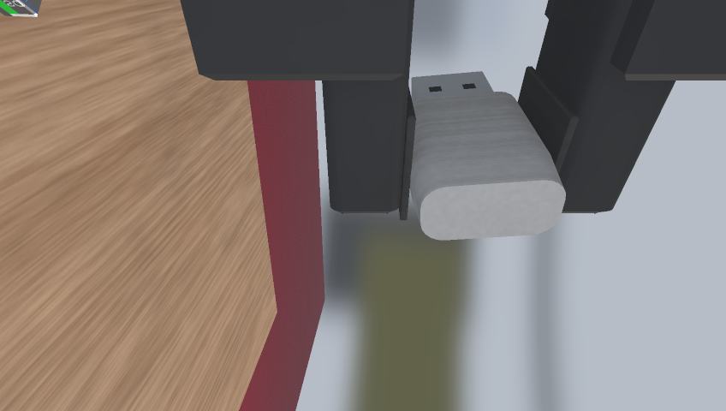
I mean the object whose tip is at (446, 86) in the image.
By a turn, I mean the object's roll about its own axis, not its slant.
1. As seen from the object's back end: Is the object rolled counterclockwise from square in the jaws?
Yes

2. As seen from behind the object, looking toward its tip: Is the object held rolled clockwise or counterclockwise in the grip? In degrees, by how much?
5 deg counterclockwise

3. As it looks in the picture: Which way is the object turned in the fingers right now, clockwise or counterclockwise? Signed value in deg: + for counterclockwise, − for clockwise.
5

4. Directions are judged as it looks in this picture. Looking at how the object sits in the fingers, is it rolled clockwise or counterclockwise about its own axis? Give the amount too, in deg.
5 deg counterclockwise
